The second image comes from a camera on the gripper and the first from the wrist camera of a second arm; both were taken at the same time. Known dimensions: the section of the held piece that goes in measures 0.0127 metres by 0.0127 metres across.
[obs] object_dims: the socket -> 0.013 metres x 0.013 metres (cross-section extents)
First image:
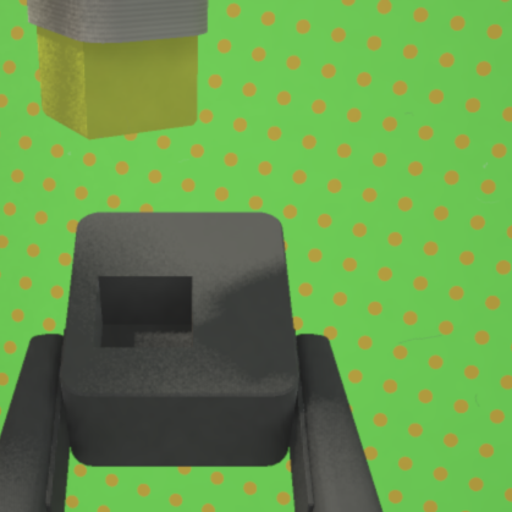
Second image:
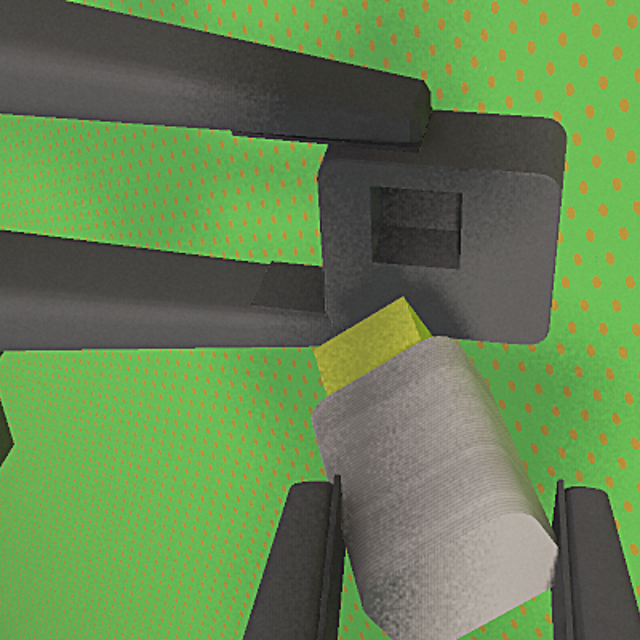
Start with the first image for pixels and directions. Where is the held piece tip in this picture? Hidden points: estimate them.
(118, 120)
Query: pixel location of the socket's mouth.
(144, 310)
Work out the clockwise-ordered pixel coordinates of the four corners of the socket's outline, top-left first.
(98, 276), (192, 276), (193, 347), (92, 347)
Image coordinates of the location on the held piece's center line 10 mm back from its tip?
(115, 25)
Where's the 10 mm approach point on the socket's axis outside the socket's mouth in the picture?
(141, 256)
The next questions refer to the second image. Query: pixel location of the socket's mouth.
(415, 228)
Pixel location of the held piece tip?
(382, 353)
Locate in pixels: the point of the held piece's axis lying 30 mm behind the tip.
(446, 529)
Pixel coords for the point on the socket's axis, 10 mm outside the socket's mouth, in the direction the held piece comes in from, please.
(405, 269)
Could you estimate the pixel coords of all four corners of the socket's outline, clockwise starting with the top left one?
(369, 185), (462, 193), (459, 269), (372, 262)
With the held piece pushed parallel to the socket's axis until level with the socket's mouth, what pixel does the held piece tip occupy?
(416, 217)
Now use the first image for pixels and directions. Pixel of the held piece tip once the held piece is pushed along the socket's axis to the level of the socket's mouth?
(129, 310)
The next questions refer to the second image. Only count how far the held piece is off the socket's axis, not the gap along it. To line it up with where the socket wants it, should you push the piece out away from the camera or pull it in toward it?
Push out
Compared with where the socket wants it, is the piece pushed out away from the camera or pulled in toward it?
Pulled in
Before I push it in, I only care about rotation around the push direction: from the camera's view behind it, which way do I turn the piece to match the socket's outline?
Clockwise
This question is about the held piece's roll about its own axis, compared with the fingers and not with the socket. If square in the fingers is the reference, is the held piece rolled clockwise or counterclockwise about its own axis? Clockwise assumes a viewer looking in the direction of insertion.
Counterclockwise
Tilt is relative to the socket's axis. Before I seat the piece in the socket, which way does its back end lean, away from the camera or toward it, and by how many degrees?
Toward the camera, by 5 degrees.
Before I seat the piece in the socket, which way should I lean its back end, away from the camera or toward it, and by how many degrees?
Away from the camera, by 5 degrees.
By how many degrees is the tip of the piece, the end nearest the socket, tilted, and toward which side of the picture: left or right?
21° to the left
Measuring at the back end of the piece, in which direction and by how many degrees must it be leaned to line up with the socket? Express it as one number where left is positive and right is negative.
+21°
